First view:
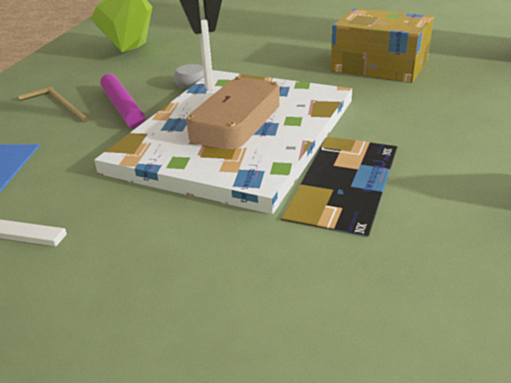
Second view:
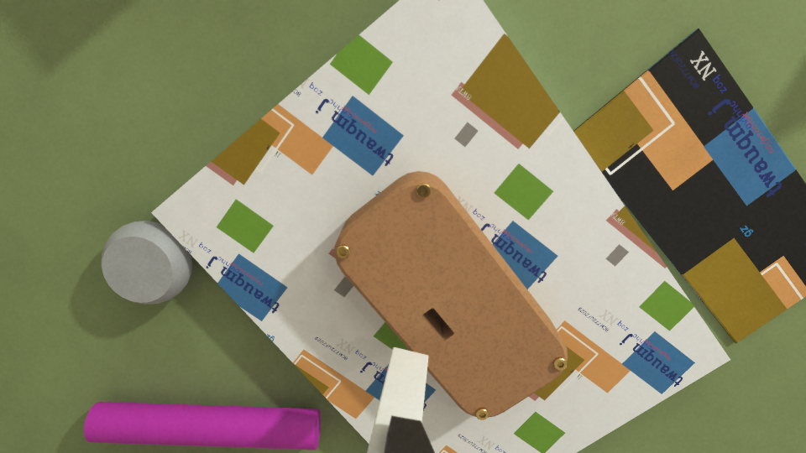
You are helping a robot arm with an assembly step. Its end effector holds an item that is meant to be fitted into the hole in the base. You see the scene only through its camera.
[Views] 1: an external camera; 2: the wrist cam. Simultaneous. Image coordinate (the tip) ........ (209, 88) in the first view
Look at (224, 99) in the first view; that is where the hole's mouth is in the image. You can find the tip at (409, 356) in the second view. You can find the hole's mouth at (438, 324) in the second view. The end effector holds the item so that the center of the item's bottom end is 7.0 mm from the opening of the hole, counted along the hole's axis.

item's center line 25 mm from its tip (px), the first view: (206, 55)
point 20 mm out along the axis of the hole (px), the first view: (223, 73)
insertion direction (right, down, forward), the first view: [0.04, 0.83, 0.55]
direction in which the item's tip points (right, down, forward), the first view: [0.05, 0.88, 0.47]
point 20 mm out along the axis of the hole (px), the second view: (442, 355)
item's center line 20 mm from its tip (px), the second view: (403, 390)
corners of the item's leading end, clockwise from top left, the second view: (394, 347), (426, 355), (424, 364), (392, 357)
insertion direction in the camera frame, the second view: [0.02, -0.27, 0.96]
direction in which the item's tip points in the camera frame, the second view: [0.10, -0.25, 0.96]
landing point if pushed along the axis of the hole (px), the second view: (409, 345)
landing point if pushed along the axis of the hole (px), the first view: (210, 97)
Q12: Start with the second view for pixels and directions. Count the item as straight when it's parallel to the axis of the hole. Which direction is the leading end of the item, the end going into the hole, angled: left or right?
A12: right
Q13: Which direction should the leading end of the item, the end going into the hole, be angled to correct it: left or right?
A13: left
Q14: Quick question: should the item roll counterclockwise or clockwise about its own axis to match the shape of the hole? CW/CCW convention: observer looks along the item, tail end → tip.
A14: clockwise
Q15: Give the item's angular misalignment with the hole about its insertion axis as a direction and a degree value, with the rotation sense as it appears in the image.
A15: anticlockwise 40 deg
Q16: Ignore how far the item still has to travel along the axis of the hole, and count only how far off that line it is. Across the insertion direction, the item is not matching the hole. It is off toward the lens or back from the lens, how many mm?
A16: Back from the lens, 7.3 mm.
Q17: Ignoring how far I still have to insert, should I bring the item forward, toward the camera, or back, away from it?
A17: I should bring it forward.
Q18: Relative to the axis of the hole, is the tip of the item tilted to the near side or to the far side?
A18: far side
